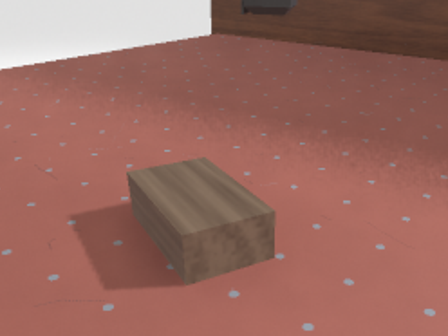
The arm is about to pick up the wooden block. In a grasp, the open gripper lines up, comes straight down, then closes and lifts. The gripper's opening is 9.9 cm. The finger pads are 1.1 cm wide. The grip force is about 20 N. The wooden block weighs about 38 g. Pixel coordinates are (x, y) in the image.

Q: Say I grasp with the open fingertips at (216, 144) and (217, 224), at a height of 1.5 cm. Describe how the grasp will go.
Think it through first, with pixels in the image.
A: Way in: a finger hits the wooden block at (228, 208).
Answer: A finger hits the wooden block on the way in.
